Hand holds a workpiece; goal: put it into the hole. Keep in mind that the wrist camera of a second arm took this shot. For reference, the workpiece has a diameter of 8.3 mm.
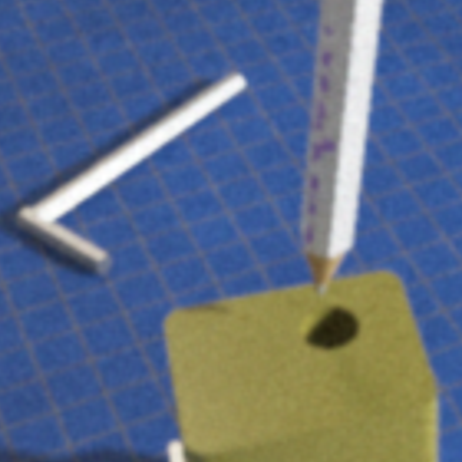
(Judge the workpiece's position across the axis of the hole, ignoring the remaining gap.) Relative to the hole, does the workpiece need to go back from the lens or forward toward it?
Forward toward the lens, 1.2 mm.

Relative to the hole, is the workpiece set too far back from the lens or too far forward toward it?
Too far back from the lens, 1.2 mm.

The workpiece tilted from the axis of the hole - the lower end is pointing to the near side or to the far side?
Far side

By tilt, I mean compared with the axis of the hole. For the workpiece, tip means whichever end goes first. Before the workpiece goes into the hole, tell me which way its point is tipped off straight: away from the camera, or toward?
Away

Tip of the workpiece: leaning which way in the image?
Left

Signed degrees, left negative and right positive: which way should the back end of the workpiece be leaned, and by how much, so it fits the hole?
-6°

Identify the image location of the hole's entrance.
(330,327)

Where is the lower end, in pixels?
(319,293)

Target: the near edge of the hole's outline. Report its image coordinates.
(331,349)

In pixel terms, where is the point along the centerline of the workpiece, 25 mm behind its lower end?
(331,185)

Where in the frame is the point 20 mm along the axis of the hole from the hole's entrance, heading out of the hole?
(325,236)

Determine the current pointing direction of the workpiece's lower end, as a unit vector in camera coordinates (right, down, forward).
[-0.19, 0.75, 0.64]

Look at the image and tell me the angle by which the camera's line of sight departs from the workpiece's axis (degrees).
40 degrees

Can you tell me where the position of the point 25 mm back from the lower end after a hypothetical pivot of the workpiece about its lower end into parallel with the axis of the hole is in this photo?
(312,175)

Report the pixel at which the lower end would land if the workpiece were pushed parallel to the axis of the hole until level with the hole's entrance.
(321,322)
